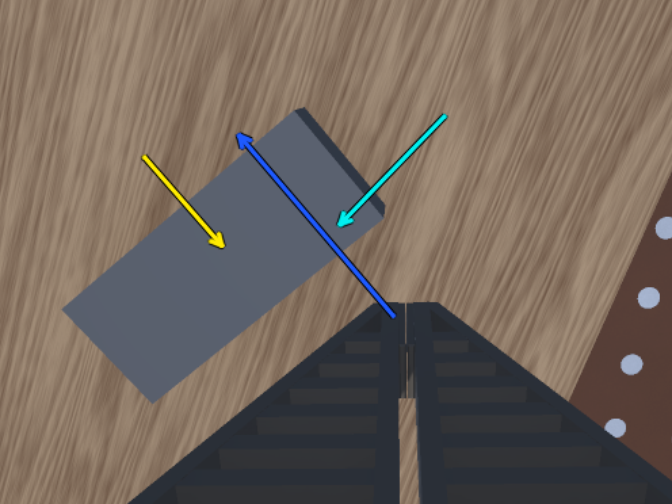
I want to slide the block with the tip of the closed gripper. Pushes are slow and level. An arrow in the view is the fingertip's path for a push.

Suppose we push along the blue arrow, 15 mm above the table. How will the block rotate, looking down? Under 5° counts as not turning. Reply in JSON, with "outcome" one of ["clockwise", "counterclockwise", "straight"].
{"outcome": "counterclockwise"}
